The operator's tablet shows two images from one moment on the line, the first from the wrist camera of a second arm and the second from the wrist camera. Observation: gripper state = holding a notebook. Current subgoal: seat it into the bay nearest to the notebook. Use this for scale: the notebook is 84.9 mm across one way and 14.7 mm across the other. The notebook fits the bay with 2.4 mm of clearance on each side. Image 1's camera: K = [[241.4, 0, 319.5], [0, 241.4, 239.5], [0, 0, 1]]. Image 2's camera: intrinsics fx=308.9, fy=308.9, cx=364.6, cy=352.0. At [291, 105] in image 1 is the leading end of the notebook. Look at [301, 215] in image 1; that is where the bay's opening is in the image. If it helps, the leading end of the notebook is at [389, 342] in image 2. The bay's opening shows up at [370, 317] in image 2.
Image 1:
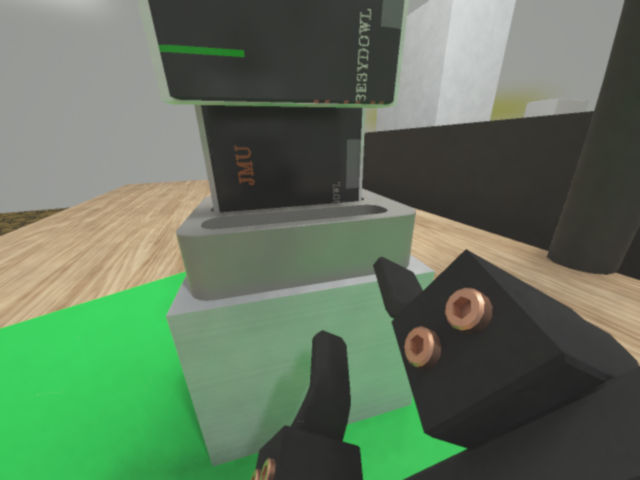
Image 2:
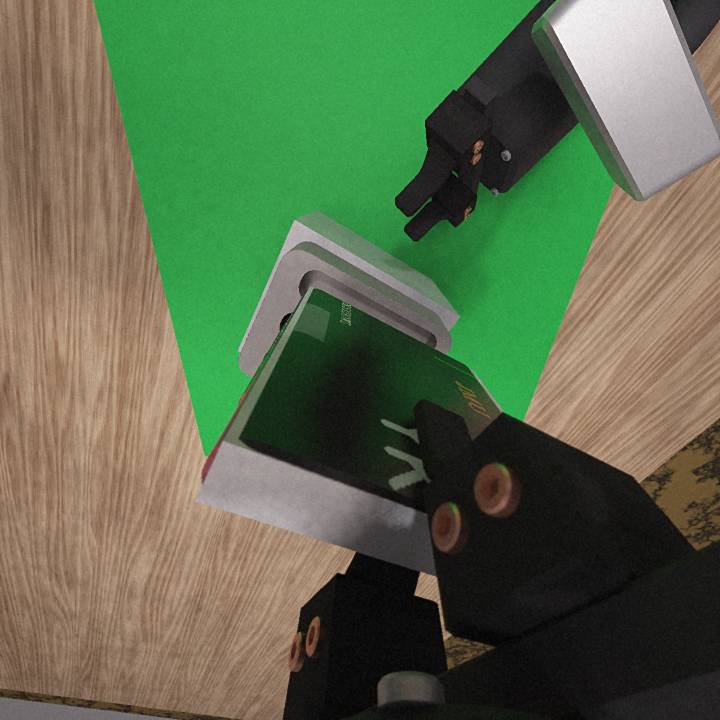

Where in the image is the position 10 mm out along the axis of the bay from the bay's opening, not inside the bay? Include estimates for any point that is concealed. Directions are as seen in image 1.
[300, 194]

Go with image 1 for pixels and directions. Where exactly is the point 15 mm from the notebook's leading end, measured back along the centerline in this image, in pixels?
[289, 56]

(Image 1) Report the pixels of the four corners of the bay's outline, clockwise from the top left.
[205, 218], [375, 203], [393, 212], [197, 231]

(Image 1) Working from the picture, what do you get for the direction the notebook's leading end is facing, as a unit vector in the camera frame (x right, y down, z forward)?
[0.00, 0.91, 0.42]

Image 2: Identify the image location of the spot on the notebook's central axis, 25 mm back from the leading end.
[396, 368]

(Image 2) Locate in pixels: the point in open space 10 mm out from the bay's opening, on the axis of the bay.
[371, 324]

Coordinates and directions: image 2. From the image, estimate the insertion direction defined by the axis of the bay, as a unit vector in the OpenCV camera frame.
[0.00, -0.46, 0.89]

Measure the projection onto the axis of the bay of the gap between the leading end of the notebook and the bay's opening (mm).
46

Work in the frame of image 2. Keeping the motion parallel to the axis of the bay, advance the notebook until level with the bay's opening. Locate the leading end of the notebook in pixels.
[383, 307]

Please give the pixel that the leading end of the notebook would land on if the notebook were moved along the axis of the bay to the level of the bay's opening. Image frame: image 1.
[297, 220]

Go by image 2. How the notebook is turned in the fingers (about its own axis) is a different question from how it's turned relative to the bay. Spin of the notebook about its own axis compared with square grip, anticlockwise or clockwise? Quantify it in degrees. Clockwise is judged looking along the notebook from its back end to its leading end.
0°

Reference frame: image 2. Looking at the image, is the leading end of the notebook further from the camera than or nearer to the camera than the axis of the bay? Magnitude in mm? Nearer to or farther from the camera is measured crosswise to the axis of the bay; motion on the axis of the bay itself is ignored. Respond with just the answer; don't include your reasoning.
5 mm nearer

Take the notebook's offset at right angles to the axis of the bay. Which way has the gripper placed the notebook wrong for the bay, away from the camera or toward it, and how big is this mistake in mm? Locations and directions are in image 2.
Toward the camera, 5 mm.

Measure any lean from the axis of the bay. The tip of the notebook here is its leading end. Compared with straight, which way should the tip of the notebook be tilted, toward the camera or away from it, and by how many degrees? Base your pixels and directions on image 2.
Toward the camera, 3°

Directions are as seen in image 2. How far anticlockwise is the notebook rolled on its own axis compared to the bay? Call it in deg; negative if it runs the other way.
1

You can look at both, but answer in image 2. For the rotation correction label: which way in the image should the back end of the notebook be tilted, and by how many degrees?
Left, 2°

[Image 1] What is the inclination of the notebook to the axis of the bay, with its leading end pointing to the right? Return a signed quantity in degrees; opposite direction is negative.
-1

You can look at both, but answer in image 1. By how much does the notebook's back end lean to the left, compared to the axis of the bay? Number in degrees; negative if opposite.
-1

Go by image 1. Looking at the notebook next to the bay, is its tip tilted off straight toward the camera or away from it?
Its tip is tilted off away from the camera.

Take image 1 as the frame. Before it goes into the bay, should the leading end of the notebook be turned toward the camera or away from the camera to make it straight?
toward
